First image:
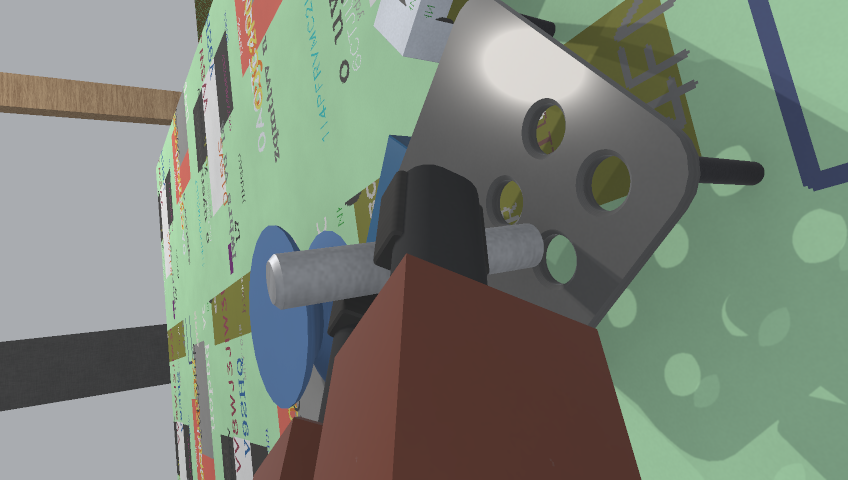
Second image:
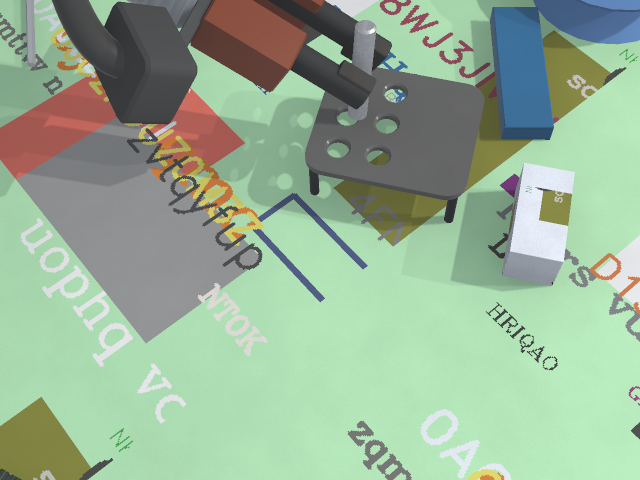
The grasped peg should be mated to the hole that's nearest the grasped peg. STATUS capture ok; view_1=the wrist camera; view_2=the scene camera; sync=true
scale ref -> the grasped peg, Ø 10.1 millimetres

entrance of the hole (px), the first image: [553, 259]
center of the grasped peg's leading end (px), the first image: [532, 244]
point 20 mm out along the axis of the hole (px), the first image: [484, 265]
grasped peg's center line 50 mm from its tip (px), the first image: [321, 275]
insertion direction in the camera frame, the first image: [0.84, -0.03, 0.55]
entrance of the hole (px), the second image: [347, 115]
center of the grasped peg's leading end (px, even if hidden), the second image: [357, 114]
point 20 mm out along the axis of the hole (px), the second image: [347, 91]
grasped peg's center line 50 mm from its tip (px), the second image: [364, 40]
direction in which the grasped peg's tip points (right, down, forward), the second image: [-0.04, 0.59, 0.80]
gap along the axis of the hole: 0.23 cm
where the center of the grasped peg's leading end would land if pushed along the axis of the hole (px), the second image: [357, 117]
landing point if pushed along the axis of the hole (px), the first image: [540, 244]
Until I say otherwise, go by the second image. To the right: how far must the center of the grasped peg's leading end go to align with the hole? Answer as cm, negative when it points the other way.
-0.50
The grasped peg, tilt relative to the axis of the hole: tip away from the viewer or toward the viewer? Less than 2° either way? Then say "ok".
toward
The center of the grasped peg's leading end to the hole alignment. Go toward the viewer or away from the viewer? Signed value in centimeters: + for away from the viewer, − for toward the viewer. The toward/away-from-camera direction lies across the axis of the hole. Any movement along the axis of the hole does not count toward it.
0.13
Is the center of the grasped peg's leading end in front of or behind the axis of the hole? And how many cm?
in front, 0.13 cm
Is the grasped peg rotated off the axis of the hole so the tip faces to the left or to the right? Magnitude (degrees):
left, 3°
